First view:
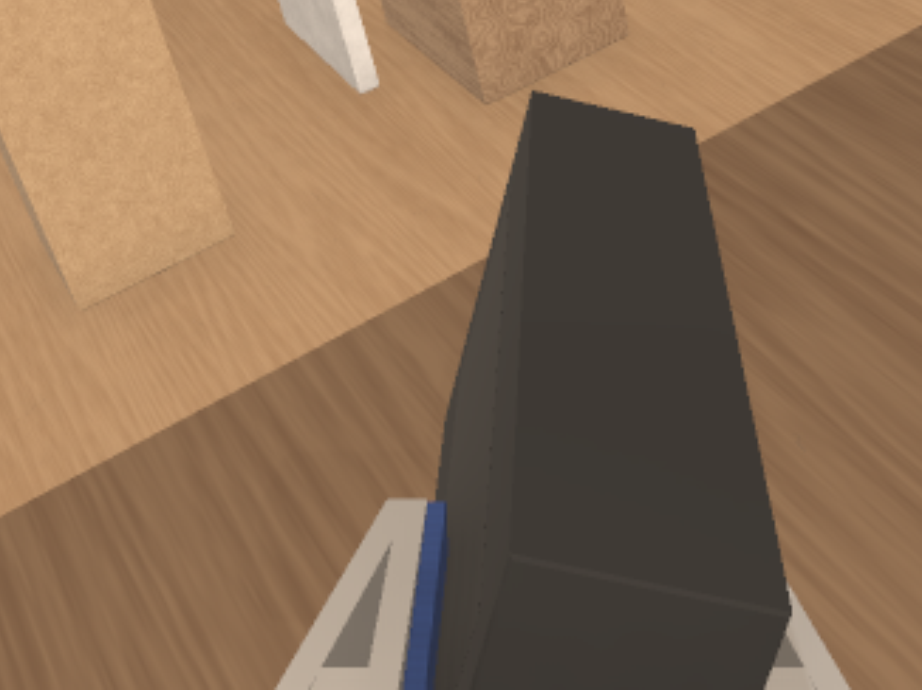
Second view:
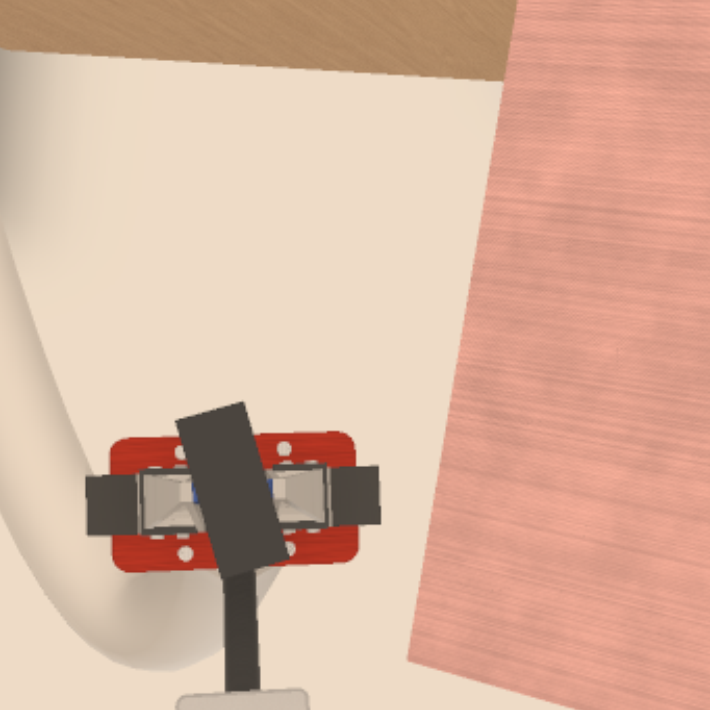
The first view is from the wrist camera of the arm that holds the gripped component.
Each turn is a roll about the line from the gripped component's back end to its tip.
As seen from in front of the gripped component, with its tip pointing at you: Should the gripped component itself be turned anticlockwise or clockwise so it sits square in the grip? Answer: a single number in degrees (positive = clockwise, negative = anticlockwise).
14.2
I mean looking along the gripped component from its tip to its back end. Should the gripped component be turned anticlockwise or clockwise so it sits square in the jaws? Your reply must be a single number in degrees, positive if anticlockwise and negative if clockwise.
-14.2
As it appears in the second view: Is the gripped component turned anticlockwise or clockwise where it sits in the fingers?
anticlockwise
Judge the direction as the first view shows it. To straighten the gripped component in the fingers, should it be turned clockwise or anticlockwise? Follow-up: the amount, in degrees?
14.2 degrees anticlockwise
